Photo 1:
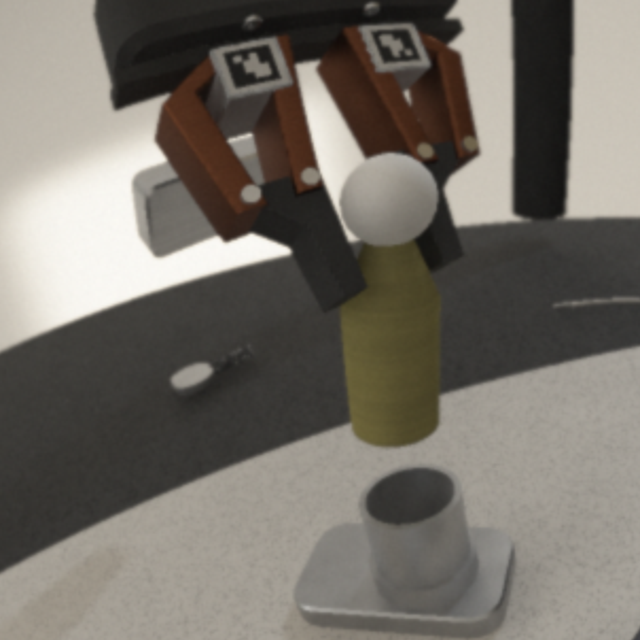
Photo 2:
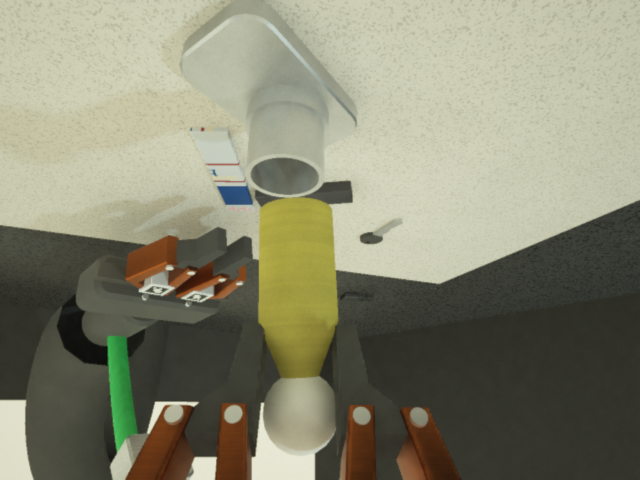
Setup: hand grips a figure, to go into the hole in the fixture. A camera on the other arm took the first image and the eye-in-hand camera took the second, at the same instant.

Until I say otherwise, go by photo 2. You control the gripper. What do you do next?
Swing the figure's rear end 3° left and 7° toward the camera, pivoting on its leading end. Move the figure 4.8 mm left and 9.3 mm away from the camera. Then push it straight in.
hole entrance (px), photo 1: (409, 494)
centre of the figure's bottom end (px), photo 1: (395, 422)
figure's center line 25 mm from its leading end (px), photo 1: (391, 349)
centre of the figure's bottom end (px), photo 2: (295, 211)
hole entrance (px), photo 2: (285, 177)
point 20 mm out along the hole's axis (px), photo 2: (282, 221)
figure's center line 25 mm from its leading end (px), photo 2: (297, 277)
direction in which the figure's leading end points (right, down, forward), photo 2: [-0.04, -0.95, 0.30]
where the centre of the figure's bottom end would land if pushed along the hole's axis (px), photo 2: (297, 165)
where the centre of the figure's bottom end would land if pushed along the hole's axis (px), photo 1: (406, 475)
